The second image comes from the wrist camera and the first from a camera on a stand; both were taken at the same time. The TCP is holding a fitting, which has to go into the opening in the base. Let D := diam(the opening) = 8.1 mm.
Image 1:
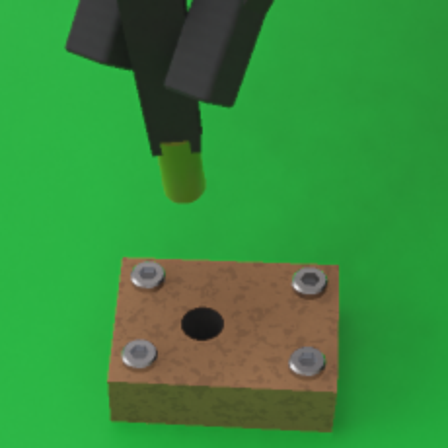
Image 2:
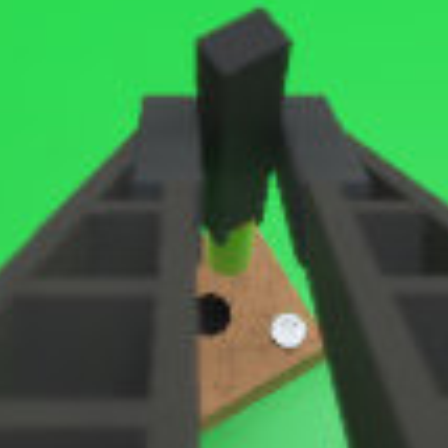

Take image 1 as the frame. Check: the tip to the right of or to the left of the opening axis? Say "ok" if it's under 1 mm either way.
left

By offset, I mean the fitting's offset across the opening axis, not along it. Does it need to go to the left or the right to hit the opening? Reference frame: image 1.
right

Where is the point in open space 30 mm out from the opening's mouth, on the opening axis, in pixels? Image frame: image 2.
(204,260)

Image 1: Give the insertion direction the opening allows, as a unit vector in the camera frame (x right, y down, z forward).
[0.08, 0.55, 0.83]

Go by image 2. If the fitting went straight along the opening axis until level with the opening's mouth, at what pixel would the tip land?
(231,317)

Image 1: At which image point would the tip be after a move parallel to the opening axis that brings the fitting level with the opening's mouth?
(185,312)

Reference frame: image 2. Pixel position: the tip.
(228,256)

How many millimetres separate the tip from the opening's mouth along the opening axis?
33.3 mm

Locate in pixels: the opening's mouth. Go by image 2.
(209,314)

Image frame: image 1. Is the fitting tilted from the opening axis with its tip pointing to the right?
yes

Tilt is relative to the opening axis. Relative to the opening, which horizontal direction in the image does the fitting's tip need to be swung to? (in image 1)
Left

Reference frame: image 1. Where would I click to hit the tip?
(185,188)

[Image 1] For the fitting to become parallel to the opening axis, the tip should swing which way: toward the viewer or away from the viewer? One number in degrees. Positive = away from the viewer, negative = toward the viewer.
-4.3

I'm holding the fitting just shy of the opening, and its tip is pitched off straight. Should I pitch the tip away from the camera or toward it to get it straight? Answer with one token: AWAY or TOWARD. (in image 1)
TOWARD

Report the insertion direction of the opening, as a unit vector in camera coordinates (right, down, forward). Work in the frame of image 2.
[0.04, 0.52, 0.85]

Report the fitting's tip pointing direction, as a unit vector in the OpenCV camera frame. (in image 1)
[0.19, 0.48, 0.85]

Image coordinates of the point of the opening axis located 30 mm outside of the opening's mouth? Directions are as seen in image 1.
(203,212)

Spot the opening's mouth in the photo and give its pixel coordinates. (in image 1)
(202,323)

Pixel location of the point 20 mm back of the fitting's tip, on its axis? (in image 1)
(171,106)

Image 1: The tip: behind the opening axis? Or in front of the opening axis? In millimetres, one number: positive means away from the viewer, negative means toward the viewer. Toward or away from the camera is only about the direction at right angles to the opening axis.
2.7

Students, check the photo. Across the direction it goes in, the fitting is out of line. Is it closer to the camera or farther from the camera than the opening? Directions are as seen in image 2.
Closer

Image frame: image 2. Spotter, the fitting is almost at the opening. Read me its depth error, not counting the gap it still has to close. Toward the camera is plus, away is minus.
+0.8 mm
